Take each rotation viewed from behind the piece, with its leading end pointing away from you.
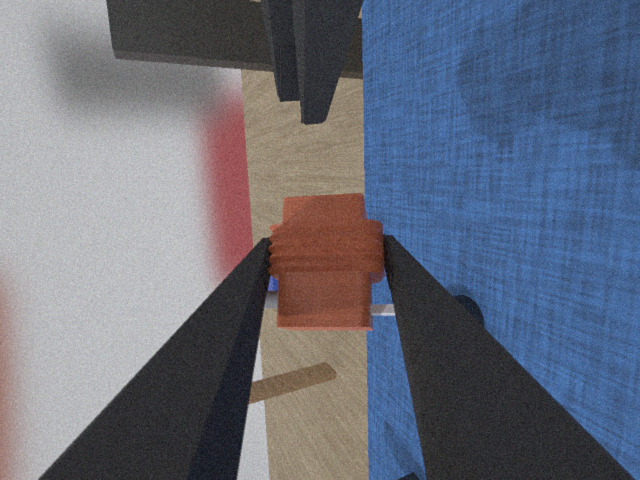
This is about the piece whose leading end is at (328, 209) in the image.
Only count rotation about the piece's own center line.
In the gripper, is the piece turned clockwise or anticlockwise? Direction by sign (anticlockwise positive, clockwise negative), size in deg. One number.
9
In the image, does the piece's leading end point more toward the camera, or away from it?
Away
